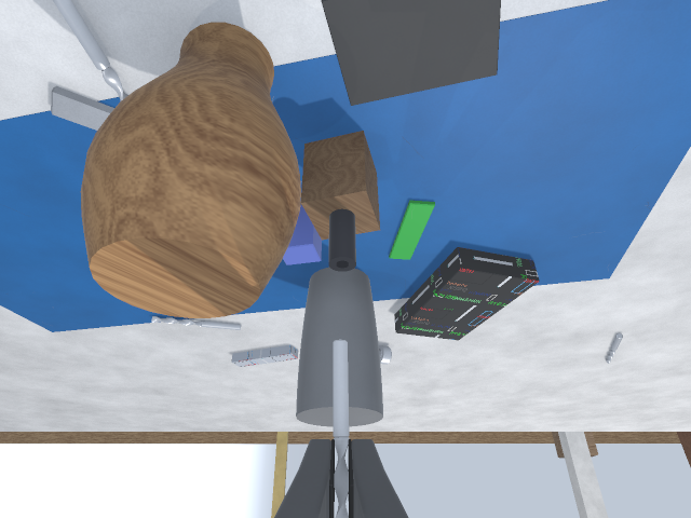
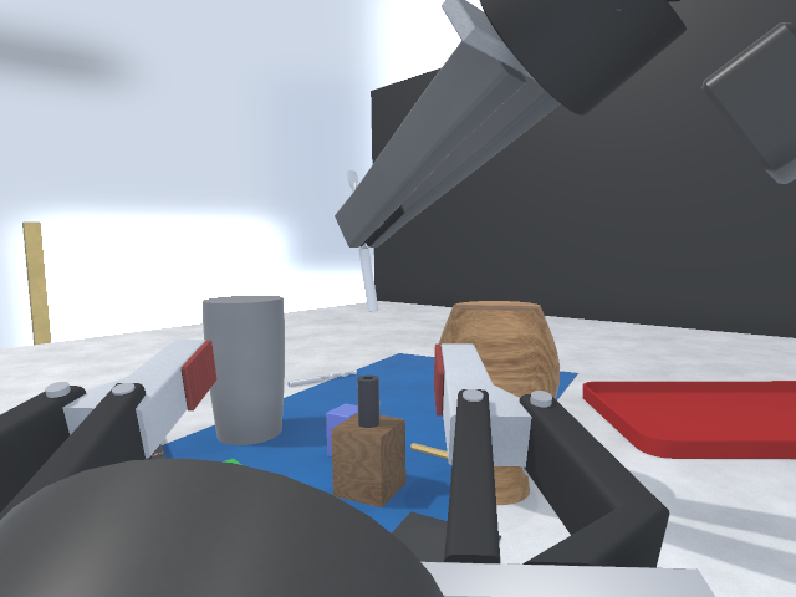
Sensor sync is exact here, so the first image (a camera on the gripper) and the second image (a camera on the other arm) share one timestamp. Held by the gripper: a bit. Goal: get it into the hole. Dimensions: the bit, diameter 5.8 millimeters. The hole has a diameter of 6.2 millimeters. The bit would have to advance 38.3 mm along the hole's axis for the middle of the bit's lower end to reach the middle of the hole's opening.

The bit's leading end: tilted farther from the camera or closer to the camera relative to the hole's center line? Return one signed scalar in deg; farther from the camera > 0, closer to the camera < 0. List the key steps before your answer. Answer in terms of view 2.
If it were straight, the bit would be seen about 83° from end-on
It's seen about 89° from end-on
Its back end leans 89 - 83 = 6° farther from the camera, so its leading end points closer to the camera
Final answer: -6

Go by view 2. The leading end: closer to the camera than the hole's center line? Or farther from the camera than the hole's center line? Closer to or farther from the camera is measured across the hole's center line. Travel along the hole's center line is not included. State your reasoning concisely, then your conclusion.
View 2: leading end at [373, 311], hole at [368, 378]
View 1: leading end at [340, 340], hole at [342, 264]
Let g be the gap along the axis, d the offset away from view 2's camera, and s the offset to the right in view 2
s ≈ 3.8 mm
In view 2 it looks 36.4 mm out along the axis: 0.96 g + 0.26 d = 36.4
In view 1 it looks -1.0 mm across the axis (right is positive): -0.7 d - 0.71 s = -1.0
Solving: g = 38.6 mm, d = -2.4 mm
Final answer: closer

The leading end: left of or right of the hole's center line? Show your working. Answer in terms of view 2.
Leading end at [373, 311], hole at [368, 378]
Gap along the axis ≈ 38.3 mm
Pushed straight in, it lands at [374, 378]
Its miss has a component of 6.7 px right
Scale that way ≈ 1.77 px/mm
Offset = 6.7 / 1.77 = 3.8 mm
Final answer: right

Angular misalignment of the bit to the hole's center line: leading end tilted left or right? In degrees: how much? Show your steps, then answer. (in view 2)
Leading end at [373, 311]
50 mm back along its center line: [359, 222]
If it were straight, that would be at [371, 220]
The difference has a component of 12.0 px left
At about 1.82 px/mm, that's 12.0 / 1.82 = 6.6 mm
Its back end leans asin(6.6 / 50) = 8° that way, so its leading end points right
Final answer: right, 8 deg

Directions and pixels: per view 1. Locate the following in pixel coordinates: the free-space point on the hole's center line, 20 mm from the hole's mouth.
[342, 304]

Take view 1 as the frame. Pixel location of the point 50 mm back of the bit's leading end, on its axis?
[341, 482]

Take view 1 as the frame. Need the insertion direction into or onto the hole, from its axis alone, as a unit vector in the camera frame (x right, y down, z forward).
[0.00, -0.84, 0.54]

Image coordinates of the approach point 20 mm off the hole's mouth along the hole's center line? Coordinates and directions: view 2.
[367, 343]

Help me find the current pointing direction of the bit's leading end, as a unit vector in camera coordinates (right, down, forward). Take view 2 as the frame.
[0.15, 0.99, -0.01]

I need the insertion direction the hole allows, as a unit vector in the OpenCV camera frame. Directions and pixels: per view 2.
[0.01, 0.99, 0.10]

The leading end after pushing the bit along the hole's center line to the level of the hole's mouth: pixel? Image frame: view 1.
[340, 259]
